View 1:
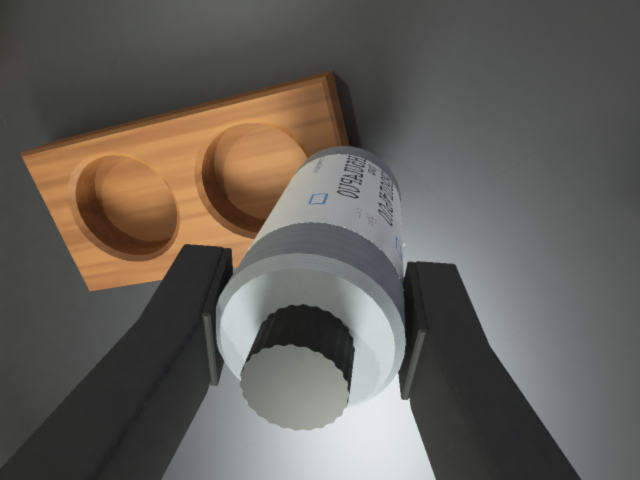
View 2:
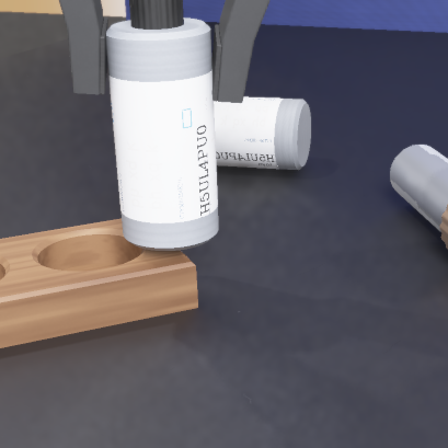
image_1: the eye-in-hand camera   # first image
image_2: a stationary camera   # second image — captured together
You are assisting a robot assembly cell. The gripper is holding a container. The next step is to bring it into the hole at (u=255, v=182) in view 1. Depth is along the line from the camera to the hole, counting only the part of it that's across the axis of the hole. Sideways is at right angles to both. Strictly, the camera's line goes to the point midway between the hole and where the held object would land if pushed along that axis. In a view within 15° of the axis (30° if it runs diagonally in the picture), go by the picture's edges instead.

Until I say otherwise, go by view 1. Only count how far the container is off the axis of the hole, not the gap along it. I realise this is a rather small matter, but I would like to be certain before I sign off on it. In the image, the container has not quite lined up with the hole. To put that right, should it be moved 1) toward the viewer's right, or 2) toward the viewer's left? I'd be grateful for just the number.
2
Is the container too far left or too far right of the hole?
right
